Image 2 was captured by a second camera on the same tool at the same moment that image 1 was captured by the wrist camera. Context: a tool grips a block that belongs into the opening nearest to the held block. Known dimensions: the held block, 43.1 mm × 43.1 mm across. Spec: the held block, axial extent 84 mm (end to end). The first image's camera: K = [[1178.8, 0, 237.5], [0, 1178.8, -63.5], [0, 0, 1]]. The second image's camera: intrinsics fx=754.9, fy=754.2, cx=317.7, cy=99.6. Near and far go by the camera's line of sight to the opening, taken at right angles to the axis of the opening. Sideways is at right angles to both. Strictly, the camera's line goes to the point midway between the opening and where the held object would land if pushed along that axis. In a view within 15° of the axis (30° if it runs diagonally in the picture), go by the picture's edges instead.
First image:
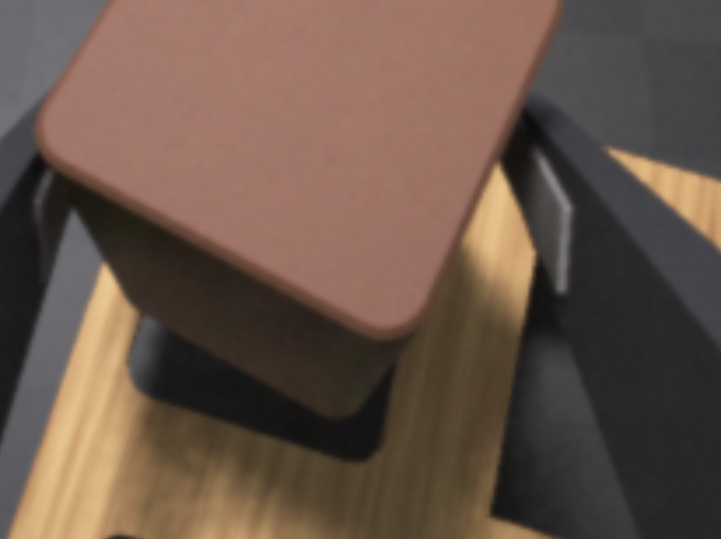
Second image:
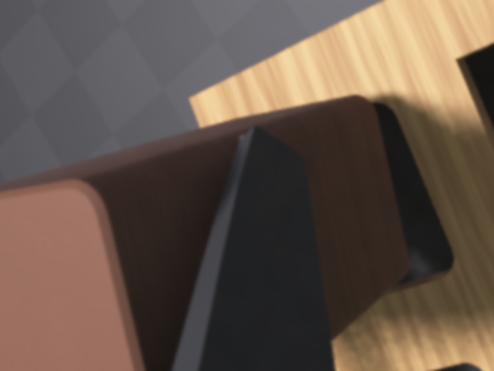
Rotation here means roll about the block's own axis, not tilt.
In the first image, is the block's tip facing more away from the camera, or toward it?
Away
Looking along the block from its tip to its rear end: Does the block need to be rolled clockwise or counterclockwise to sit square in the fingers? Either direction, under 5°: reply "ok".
Clockwise
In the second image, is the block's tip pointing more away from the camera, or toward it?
Away
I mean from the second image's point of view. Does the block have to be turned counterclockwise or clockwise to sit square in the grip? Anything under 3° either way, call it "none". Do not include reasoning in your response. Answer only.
Counterclockwise
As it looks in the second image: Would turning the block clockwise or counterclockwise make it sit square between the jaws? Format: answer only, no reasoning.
Counterclockwise
